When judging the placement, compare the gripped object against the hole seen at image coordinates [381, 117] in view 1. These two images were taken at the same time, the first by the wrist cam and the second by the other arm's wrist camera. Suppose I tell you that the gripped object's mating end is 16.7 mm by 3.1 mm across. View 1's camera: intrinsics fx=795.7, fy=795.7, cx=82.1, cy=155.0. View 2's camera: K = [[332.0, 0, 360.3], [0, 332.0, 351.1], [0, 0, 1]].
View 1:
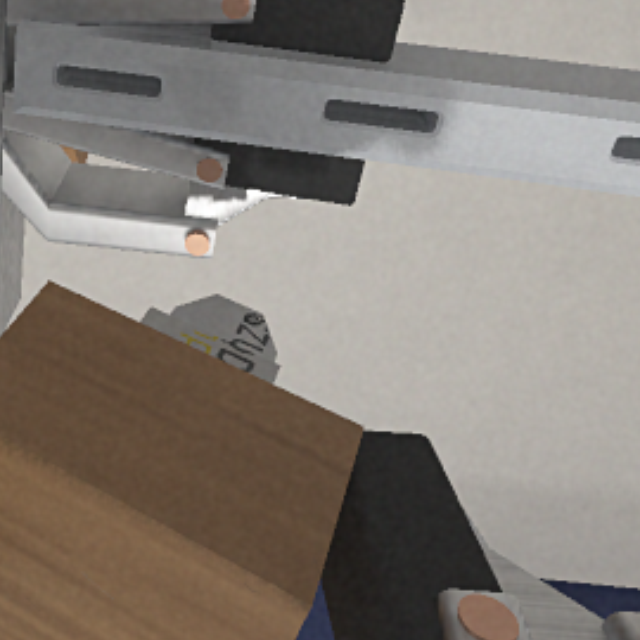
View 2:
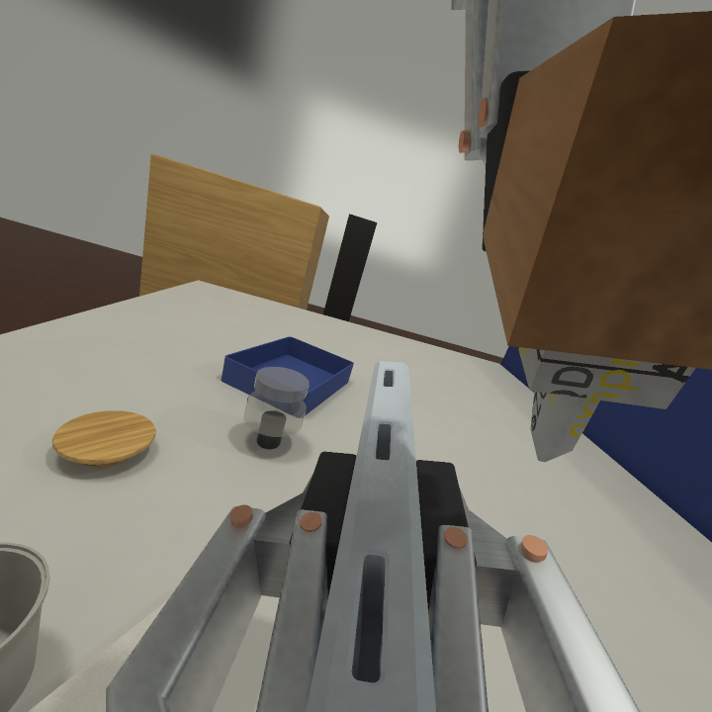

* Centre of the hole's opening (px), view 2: (383, 438)
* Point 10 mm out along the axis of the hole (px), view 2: (385, 404)
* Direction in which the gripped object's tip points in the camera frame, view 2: [0.01, 0.82, 0.57]
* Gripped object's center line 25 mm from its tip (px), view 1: (187, 401)
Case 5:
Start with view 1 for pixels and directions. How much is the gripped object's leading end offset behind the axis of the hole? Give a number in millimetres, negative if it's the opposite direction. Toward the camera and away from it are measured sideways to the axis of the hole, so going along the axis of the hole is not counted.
+22.1
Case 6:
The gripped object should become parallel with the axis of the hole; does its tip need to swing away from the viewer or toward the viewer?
Toward
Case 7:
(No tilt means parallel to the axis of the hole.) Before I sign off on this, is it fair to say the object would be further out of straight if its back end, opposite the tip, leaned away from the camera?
No
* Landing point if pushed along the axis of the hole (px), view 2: (526, 497)
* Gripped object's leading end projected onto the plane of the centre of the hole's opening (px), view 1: (237, 265)
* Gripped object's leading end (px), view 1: (238, 307)
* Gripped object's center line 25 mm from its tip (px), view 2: (586, 337)
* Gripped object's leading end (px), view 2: (537, 444)
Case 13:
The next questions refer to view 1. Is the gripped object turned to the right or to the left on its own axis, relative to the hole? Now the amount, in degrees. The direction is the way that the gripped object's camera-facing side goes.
Right, 6.9 degrees
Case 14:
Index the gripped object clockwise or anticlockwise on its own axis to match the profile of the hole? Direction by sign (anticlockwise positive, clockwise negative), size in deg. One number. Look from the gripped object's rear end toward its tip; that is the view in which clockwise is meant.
+6.9
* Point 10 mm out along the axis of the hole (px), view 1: (393, 142)
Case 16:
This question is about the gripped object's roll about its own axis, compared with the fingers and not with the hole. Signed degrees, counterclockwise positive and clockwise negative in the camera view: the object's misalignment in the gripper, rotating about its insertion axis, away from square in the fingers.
-11.6°
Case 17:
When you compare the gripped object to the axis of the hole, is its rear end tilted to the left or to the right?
Left
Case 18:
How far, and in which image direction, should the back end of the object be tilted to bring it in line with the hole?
15.6° to the right
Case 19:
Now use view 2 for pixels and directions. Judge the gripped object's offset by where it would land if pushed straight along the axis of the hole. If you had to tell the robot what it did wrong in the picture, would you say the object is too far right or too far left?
I'd say it's too far right.
